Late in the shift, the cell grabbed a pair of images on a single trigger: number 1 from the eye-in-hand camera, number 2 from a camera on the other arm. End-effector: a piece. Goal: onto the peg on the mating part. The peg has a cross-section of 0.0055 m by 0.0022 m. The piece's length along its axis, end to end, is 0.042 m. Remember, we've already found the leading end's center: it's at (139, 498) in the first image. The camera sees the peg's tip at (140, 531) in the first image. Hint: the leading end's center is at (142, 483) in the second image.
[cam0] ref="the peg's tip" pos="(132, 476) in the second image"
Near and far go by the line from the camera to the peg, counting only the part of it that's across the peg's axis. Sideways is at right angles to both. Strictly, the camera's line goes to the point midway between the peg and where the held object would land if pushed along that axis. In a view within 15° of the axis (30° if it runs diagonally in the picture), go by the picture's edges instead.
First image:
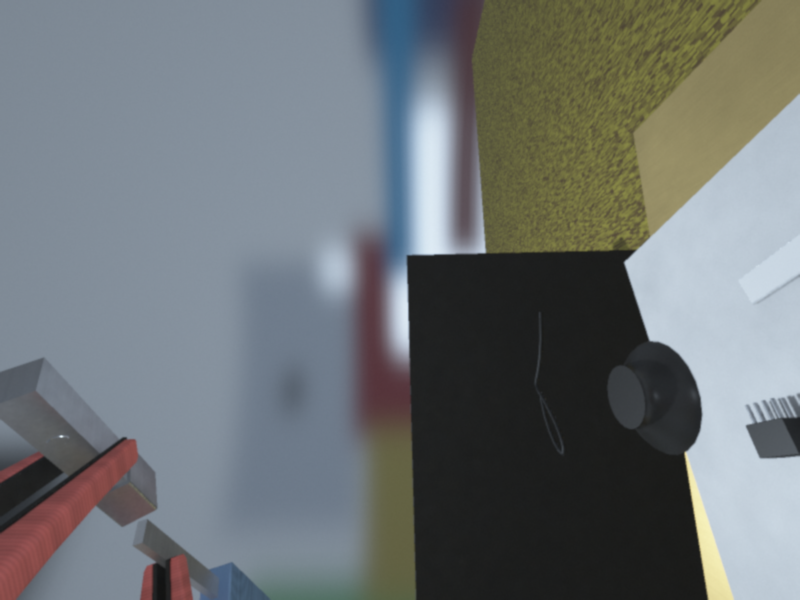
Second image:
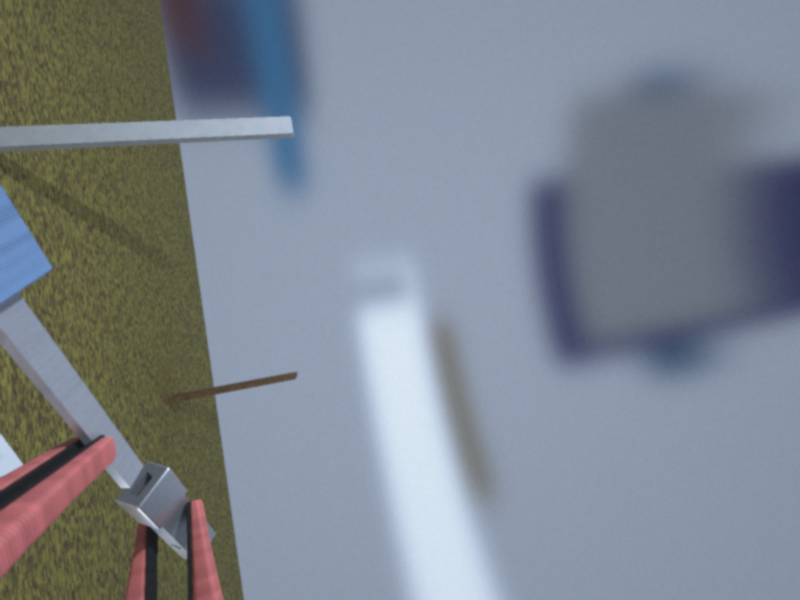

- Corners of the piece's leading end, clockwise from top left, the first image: (121, 487), (155, 471), (158, 509), (121, 528)
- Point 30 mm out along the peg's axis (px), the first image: (65, 475)
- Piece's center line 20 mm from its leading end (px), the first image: (92, 452)
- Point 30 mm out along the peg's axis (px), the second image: (176, 533)
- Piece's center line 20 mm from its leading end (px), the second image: (173, 516)
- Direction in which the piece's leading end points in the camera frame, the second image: [-0.01, -0.79, -0.62]
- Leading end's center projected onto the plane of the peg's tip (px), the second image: (127, 463)
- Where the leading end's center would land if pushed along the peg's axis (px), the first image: (157, 513)
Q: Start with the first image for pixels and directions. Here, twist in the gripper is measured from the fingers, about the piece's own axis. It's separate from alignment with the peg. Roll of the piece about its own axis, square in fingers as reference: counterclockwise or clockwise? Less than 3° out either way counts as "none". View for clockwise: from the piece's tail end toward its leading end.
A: Counterclockwise
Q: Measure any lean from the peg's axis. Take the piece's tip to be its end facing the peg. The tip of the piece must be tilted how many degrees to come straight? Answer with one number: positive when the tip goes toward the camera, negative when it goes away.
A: -2°
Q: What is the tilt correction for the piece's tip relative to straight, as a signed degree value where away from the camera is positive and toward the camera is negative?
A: +2°
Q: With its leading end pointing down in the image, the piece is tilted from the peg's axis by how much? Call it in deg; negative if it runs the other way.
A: 1
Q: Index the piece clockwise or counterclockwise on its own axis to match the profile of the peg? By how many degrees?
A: 15° clockwise
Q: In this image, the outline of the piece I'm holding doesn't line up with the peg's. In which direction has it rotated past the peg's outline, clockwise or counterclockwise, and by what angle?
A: Counterclockwise, 15°.
